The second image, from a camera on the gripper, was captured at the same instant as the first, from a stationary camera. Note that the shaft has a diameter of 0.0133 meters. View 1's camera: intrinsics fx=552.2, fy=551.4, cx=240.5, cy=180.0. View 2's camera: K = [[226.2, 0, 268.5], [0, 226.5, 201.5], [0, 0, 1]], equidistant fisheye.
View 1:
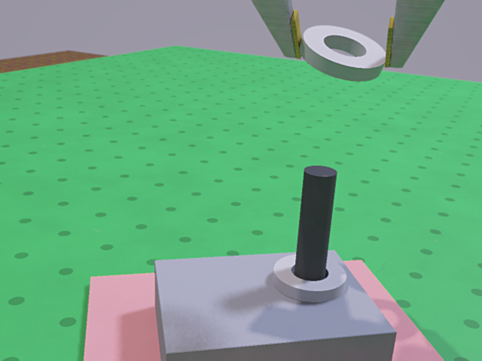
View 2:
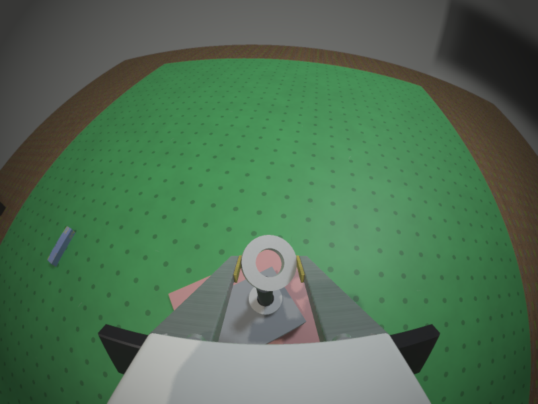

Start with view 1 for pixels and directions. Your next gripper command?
Swing the held collar's back end 12° to the left and 17° away from the viewer, pivoting on its leading end. Shift the held collar 2.8 mm to the left and 1.8 mm away from the viewer. Then push it straight on.
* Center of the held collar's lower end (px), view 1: (340, 59)
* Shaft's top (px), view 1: (320, 170)
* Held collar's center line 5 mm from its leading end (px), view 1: (344, 47)
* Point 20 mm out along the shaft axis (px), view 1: (325, 122)
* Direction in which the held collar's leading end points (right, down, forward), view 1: [-0.20, 0.75, 0.63]
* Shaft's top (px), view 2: (264, 284)
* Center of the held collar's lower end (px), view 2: (267, 263)
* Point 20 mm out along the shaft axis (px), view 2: (263, 275)
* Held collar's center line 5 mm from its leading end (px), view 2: (269, 262)
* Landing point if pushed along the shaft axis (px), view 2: (268, 285)
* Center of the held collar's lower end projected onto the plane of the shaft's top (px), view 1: (327, 173)
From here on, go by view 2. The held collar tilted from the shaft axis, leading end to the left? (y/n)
Yes
